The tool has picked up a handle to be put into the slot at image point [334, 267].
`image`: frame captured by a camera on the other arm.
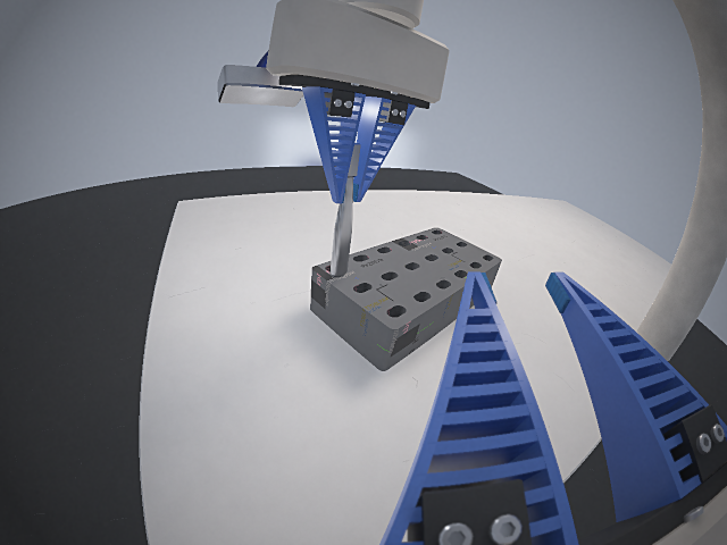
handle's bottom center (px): (338, 275)
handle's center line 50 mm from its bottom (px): (344, 222)
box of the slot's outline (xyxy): [325, 263, 342, 271]
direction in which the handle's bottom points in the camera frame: [-0.13, 0.84, 0.52]
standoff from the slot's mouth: 0 mm
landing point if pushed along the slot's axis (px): (338, 275)
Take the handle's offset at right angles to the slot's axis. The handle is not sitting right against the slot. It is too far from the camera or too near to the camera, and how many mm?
Too near to the camera, by 13 mm.
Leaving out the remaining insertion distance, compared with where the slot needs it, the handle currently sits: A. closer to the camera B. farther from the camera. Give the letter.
A
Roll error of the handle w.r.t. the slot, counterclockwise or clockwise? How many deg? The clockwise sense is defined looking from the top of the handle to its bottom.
Can't tell exactly from this view: probably between 21 deg clockwise and 8 deg counterclockwise. A closer look or another angle would help.
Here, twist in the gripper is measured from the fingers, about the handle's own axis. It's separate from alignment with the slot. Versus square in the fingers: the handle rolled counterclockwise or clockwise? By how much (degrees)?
Hard to tell from this view: somewhere between 5 deg clockwise and 24 deg counterclockwise. I'd look again from closer, or from another side.
